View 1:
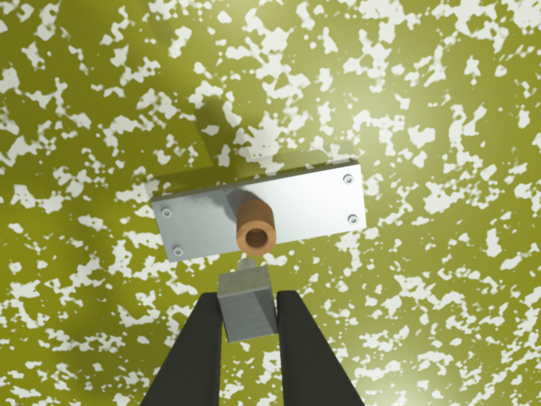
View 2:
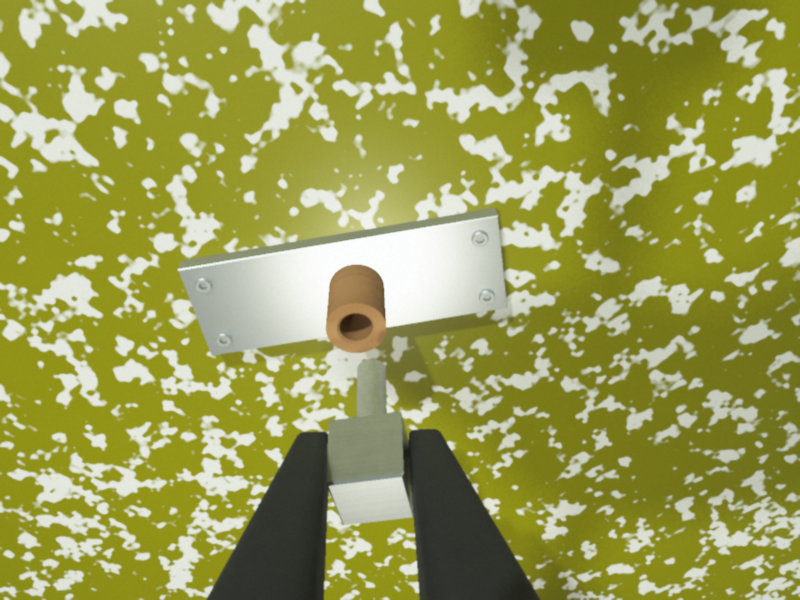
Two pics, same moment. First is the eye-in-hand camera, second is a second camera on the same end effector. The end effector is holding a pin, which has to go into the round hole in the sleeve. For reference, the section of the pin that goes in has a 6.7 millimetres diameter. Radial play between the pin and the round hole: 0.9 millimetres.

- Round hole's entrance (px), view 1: (256, 238)
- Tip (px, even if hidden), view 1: (247, 265)
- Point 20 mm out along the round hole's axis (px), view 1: (257, 266)
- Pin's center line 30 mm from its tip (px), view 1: (248, 305)
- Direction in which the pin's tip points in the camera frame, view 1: [-0.06, -0.27, 0.96]
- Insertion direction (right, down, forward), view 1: [-0.05, -0.41, 0.91]
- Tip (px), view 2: (371, 367)
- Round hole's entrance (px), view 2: (356, 328)
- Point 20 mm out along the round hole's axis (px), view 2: (355, 378)
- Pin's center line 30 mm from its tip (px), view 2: (371, 475)
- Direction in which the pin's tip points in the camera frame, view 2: [-0.03, -0.66, 0.75]
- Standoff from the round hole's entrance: 17.5 mm
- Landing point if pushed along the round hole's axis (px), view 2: (370, 324)
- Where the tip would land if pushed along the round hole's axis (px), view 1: (246, 241)

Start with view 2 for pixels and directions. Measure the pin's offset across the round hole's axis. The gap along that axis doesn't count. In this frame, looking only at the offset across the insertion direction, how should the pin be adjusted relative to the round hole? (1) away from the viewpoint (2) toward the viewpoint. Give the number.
1

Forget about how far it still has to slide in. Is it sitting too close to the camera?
Yes

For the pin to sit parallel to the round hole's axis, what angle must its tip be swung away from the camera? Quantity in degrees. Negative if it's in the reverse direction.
9

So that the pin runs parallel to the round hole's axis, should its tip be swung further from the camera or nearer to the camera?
Further
